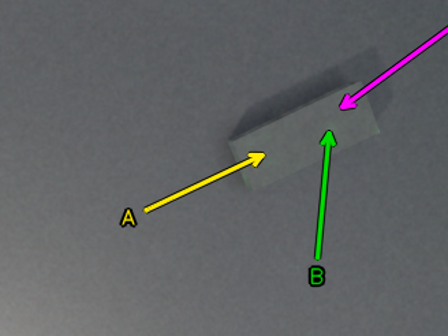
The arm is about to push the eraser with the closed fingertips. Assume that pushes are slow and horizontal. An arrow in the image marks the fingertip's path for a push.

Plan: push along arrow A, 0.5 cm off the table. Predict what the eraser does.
It slides along with almost no turn.
